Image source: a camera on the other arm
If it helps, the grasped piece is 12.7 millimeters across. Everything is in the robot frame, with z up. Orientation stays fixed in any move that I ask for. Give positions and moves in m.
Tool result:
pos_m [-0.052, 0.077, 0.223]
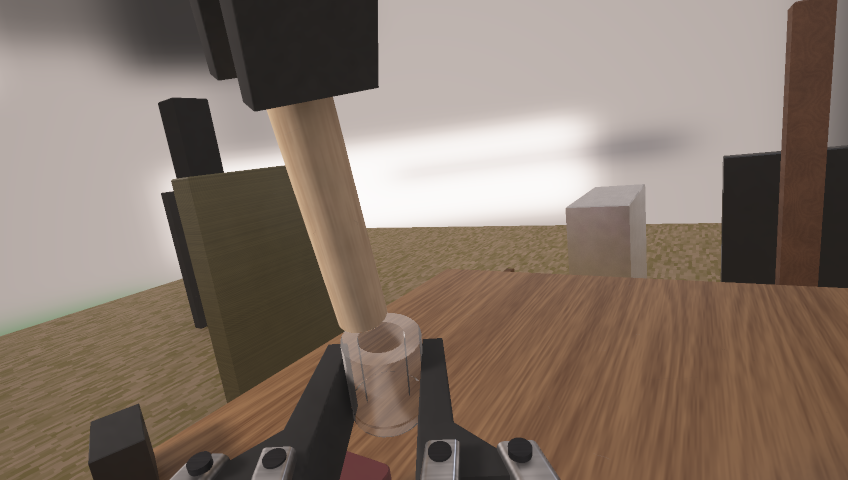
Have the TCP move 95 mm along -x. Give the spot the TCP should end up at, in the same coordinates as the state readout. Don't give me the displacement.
[-0.147, 0.077, 0.223]
